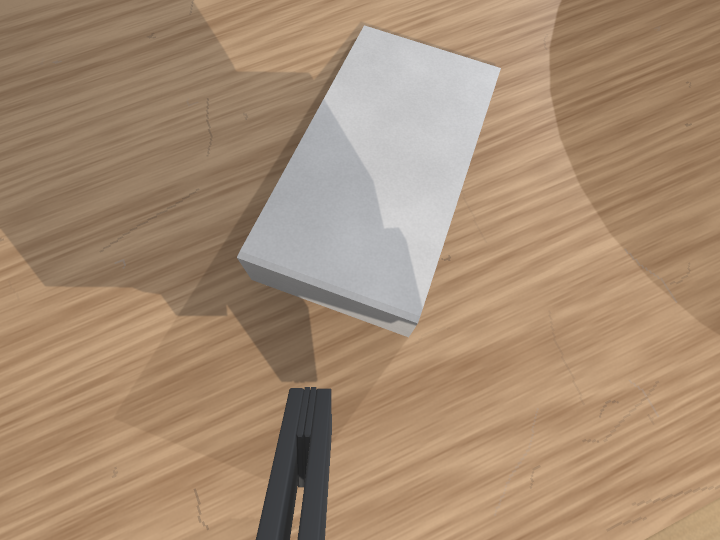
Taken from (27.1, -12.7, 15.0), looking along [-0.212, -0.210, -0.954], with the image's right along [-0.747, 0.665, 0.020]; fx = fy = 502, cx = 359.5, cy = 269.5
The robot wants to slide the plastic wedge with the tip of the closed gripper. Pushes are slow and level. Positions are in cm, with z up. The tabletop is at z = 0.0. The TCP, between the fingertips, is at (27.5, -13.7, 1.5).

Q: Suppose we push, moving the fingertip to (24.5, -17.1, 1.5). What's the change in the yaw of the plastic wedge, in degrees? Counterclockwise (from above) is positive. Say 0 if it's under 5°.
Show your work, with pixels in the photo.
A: The push goes from (311, 410) to (316, 244).
In the photo, it goes mostly up.
The center of mass is at (372, 191). Projected to the push's height, it's at (373, 180).
The push's line passes left of the center of mass.
Pushing up, left of the center of mass, turns it clockwise.
Answer: -7

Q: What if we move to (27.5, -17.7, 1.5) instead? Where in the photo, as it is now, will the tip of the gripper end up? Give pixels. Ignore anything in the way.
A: (218, 296)
